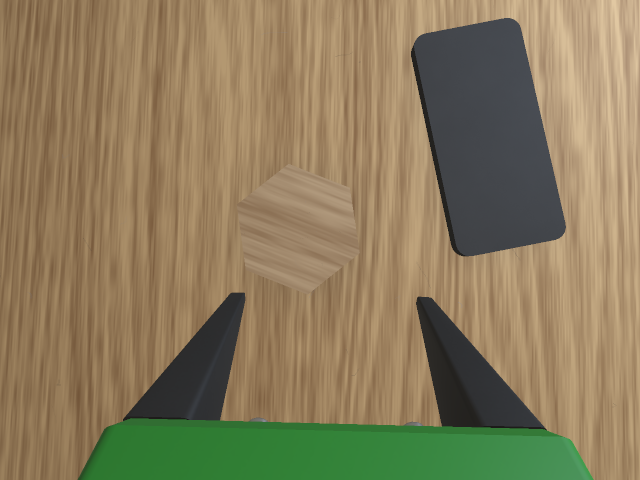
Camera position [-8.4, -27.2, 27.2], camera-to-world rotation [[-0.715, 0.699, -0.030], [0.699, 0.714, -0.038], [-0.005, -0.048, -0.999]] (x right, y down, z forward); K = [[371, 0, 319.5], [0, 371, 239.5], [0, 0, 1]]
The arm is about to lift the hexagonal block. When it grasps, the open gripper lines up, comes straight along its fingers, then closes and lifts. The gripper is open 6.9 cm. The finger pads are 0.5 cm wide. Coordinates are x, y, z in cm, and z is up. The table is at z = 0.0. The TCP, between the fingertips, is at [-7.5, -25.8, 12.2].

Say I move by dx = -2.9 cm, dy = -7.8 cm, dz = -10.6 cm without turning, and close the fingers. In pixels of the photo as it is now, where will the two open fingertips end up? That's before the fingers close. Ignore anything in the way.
[228, 170] and [327, 173]

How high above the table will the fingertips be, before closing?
1.6 cm

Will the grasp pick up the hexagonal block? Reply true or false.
false

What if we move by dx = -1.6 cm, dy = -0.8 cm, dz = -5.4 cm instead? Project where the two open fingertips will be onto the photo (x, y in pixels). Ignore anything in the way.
[276, 255] and [401, 258]

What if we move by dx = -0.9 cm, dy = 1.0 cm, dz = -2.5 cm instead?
[283, 292] and [430, 295]

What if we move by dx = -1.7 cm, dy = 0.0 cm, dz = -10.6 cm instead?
[294, 263] and [394, 265]

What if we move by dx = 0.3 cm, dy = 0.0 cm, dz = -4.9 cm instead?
[259, 291] and [389, 294]

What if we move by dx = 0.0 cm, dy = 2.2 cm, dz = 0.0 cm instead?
[283, 336] and [456, 340]

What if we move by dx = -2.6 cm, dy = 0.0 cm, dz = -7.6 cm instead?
[301, 253] and [414, 256]

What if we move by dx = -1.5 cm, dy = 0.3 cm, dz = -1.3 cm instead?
[281, 274] and [438, 277]
